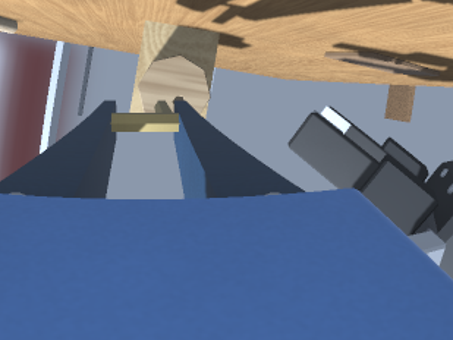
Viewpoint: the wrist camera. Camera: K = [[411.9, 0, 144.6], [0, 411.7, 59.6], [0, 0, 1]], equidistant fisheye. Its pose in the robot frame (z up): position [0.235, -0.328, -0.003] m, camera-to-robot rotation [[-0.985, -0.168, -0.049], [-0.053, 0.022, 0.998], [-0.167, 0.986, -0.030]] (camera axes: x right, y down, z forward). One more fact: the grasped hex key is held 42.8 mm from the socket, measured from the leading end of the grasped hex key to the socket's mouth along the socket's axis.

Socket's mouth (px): x=179, y=102
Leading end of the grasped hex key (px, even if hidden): x=161, y=107
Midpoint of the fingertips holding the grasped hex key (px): x=145, y=119
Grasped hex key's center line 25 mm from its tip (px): x=164, y=113
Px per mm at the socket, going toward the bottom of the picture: 1.8
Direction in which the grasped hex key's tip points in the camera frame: [0.00, 0.02, 1.00]
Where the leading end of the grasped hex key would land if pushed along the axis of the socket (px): x=158, y=100
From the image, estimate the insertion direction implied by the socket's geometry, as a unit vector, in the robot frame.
[-0.06, 1.00, 0.00]
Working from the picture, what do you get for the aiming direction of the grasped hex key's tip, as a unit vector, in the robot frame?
[-0.05, 1.00, -0.01]
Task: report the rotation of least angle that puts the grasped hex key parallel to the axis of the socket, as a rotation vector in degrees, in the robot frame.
[1, 0, 0]
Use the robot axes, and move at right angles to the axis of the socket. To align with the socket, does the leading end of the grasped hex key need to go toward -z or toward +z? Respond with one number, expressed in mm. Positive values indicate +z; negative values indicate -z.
-1.0
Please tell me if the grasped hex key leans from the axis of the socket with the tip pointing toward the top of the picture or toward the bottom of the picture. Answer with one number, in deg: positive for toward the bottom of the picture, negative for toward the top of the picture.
-1
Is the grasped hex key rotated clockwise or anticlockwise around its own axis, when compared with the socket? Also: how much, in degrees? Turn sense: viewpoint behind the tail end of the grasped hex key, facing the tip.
Hard to tell from this view: somewhere between 5° anticlockwise and 34° anticlockwise. A closer look or another angle would help.
